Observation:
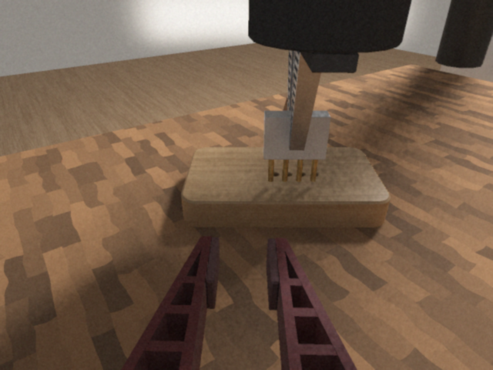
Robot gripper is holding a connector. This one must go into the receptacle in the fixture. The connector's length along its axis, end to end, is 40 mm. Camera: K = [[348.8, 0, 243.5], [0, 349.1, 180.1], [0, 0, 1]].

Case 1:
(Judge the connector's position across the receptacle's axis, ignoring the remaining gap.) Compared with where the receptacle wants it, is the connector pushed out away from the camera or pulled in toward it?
Pulled in

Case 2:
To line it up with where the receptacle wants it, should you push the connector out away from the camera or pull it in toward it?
Push out

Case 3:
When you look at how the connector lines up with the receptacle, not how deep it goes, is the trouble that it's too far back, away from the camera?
No

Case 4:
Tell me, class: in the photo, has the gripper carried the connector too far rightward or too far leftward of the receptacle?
It has carried it too far leftward.

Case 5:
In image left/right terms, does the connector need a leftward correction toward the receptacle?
No

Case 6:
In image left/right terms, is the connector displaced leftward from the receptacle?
Yes
